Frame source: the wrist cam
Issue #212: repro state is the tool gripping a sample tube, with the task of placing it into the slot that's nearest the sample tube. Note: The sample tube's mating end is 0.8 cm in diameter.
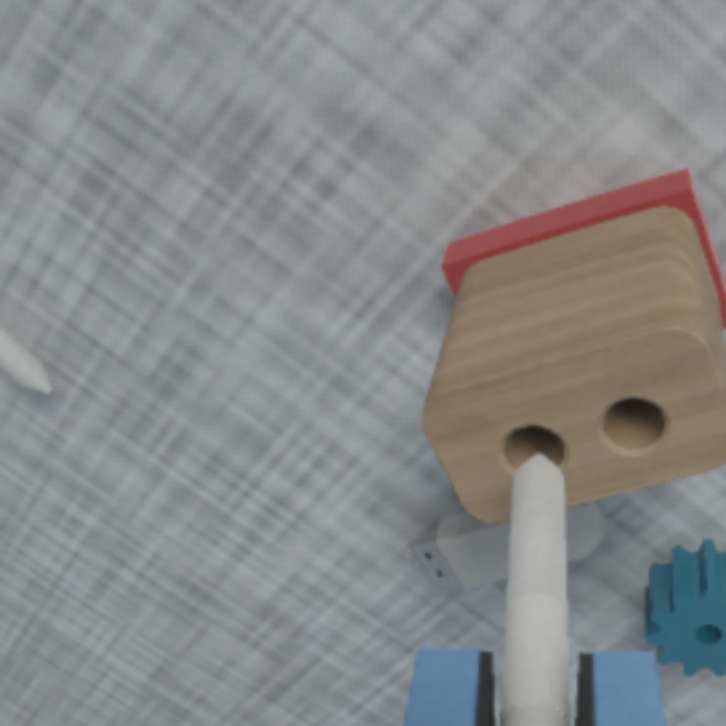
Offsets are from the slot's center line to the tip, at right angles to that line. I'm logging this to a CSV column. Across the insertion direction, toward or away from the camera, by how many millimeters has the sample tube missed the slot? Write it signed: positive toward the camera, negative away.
1.5
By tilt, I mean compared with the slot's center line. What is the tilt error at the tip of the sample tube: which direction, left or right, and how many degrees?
Left, 3°
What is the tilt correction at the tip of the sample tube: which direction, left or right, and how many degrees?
Right, 3°
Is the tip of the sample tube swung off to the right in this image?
No.
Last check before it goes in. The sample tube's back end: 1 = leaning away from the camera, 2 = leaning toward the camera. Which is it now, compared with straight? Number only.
2
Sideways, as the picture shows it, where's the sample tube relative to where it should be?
Too far right
